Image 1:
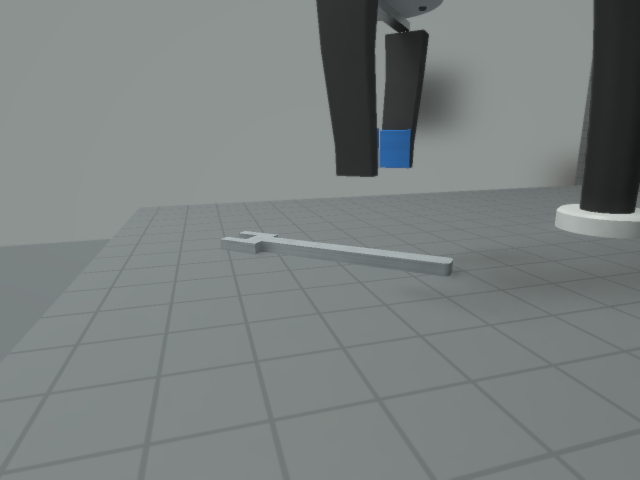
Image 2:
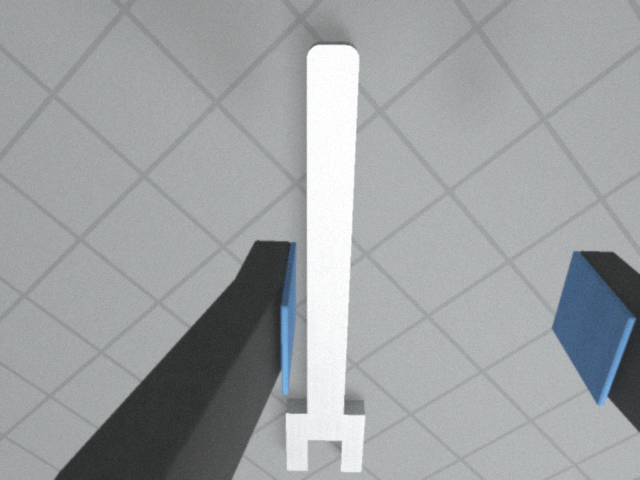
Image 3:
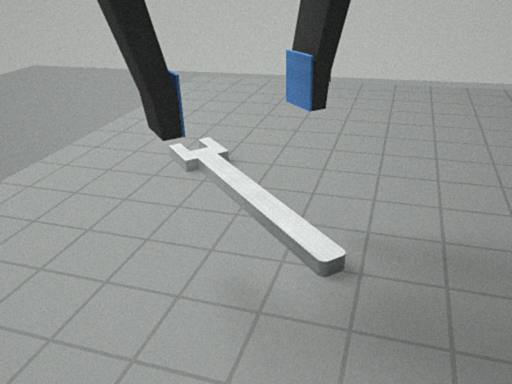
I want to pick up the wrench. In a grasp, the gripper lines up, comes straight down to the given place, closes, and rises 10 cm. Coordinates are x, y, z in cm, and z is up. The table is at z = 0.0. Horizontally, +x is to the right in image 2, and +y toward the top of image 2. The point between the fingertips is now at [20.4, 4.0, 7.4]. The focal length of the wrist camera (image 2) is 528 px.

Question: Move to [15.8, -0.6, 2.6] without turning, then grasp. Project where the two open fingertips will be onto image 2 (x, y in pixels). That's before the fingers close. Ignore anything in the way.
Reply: [182, 314] and [359, 320]

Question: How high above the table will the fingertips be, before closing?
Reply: 2.6 cm

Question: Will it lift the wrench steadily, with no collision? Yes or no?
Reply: No

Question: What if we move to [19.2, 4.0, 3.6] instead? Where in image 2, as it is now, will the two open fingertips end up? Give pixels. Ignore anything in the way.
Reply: [265, 217] and [476, 224]
